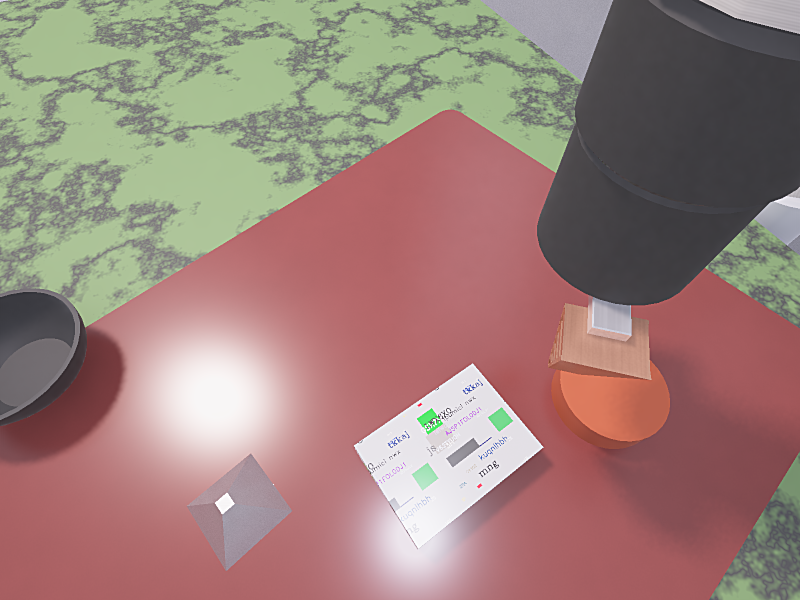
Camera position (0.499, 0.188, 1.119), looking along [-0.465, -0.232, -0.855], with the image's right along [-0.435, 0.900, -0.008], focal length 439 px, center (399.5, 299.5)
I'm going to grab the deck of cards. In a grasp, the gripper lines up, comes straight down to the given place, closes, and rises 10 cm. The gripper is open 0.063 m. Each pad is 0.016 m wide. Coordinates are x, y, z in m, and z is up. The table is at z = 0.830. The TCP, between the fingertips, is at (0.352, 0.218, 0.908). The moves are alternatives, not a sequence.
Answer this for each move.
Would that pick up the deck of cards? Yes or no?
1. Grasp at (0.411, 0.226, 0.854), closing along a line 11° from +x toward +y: No
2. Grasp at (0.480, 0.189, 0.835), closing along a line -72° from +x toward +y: No
